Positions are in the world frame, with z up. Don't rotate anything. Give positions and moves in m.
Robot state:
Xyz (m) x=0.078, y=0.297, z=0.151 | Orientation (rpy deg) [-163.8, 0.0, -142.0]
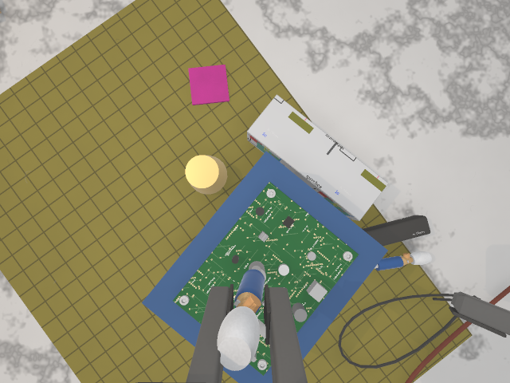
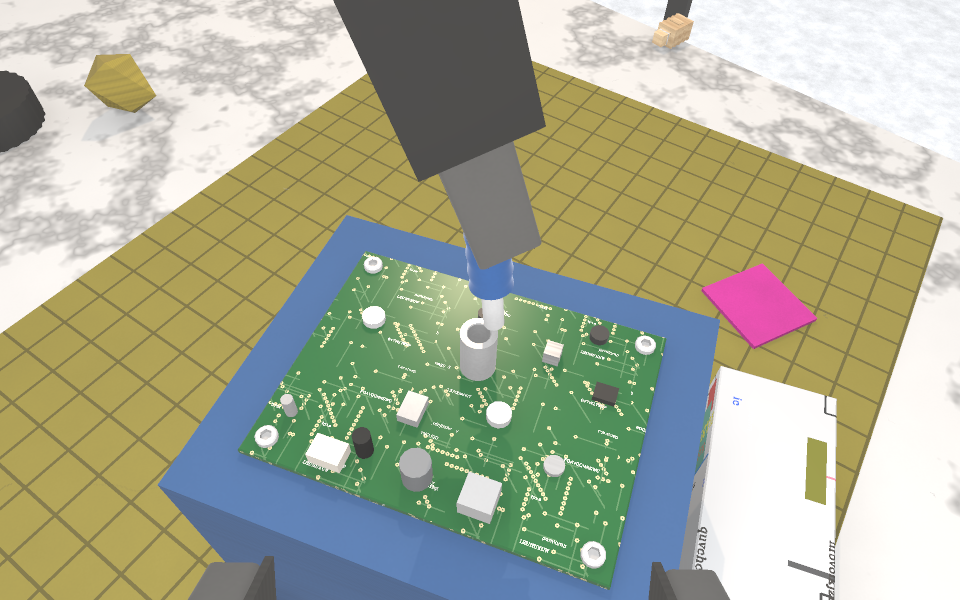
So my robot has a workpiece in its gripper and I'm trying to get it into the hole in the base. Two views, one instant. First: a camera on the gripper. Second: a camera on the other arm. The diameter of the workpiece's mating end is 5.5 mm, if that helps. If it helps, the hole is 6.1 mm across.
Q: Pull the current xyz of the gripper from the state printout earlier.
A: x=0.078, y=0.297, z=0.151
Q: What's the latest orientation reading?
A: [-163.8, 0.0, -142.0]
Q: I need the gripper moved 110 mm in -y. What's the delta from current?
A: x=0.000, y=-0.110, z=0.000
